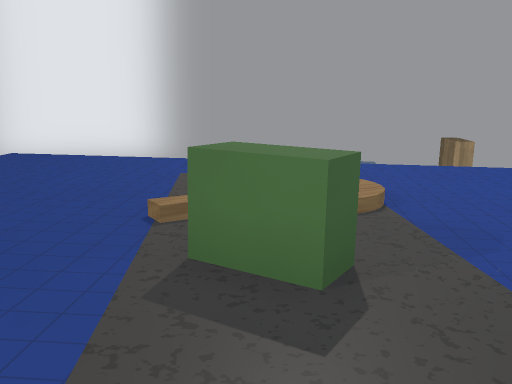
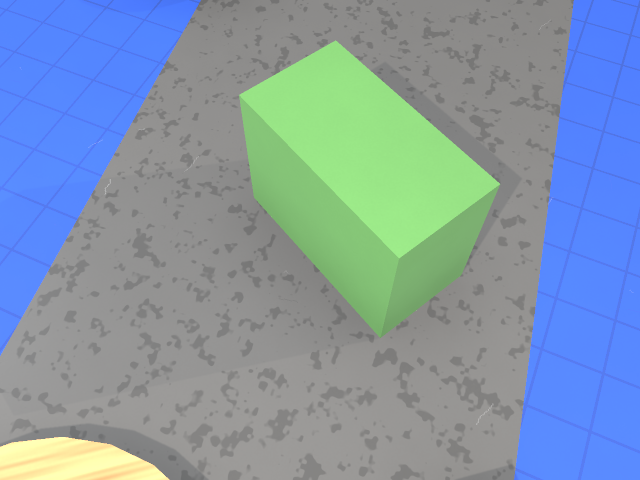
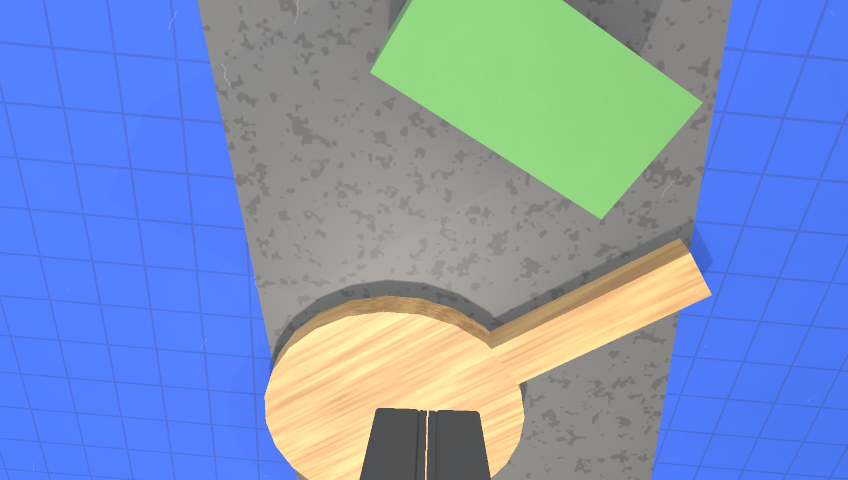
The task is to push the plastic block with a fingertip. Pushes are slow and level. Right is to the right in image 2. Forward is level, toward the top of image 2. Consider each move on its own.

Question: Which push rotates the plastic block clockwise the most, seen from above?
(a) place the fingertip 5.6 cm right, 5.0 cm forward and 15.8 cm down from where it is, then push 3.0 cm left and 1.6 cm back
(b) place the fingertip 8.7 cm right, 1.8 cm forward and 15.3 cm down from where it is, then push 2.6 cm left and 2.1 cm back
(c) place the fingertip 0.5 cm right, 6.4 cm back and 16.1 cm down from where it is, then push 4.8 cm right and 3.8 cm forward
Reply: (b)

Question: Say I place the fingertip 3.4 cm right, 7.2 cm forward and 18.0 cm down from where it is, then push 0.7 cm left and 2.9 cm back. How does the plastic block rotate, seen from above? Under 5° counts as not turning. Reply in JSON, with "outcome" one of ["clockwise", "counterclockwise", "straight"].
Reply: {"outcome": "counterclockwise"}

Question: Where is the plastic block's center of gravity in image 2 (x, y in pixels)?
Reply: (358, 191)

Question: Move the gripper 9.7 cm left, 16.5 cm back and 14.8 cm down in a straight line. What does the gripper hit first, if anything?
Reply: Nothing
